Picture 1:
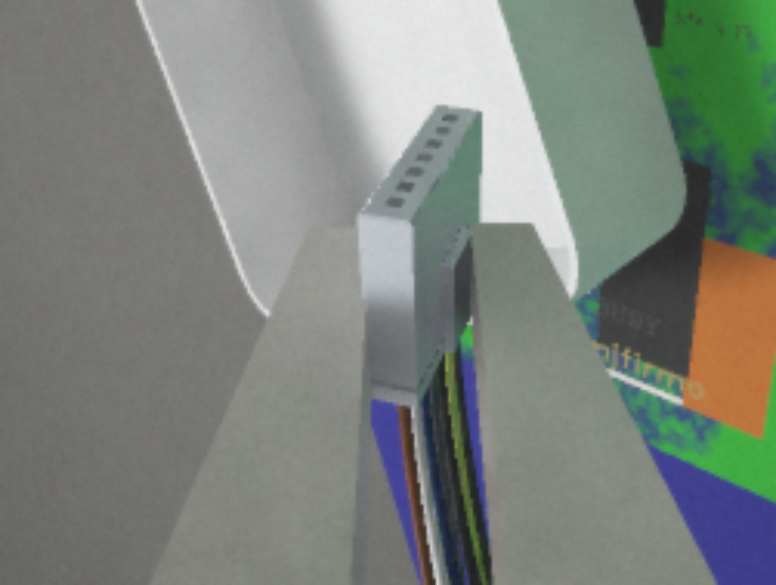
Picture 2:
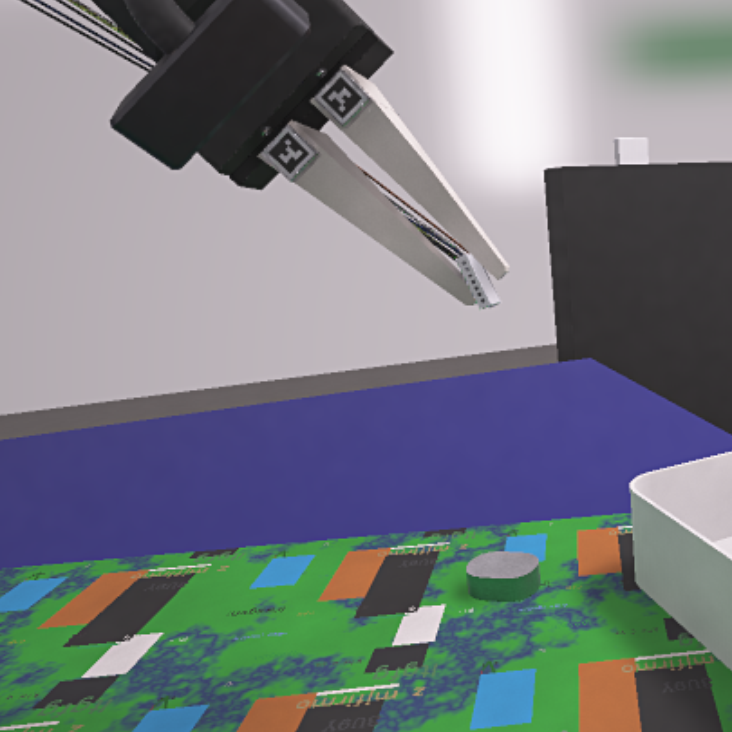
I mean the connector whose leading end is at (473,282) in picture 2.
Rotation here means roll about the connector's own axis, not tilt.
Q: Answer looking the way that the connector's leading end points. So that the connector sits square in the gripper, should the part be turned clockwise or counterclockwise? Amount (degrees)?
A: 20° clockwise
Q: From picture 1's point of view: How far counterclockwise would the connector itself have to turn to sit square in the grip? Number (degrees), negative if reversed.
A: 20
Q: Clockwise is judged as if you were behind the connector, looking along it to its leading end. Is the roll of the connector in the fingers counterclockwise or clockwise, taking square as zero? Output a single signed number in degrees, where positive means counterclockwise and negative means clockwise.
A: 20
